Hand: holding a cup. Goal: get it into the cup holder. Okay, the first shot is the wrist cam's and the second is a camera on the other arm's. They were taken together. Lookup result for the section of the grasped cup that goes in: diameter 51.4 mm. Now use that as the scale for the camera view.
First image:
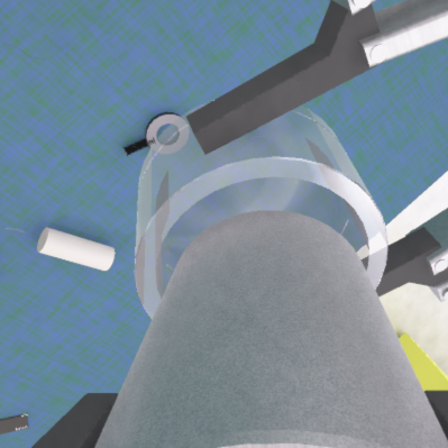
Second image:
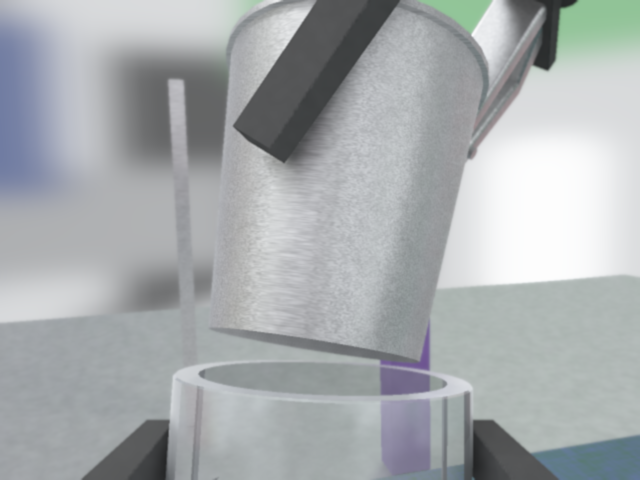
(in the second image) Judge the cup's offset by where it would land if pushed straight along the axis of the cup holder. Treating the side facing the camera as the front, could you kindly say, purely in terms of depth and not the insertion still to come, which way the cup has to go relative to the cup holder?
Toward the front
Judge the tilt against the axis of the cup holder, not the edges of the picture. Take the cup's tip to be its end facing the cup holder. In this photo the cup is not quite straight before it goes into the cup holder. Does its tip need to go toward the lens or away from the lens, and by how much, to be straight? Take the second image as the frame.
Away from the lens, 7°
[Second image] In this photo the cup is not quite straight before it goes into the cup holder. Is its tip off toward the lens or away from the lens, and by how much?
Toward the lens, 7°
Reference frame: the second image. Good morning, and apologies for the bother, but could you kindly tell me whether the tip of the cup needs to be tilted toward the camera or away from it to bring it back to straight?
Away
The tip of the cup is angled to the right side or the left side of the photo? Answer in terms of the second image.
It is angled to the left side.
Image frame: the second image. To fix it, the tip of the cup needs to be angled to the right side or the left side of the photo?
It needs to be angled to the right side.
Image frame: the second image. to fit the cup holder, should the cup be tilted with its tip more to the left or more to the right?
right
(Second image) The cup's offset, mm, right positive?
-2.5 mm
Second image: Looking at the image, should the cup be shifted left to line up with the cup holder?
No
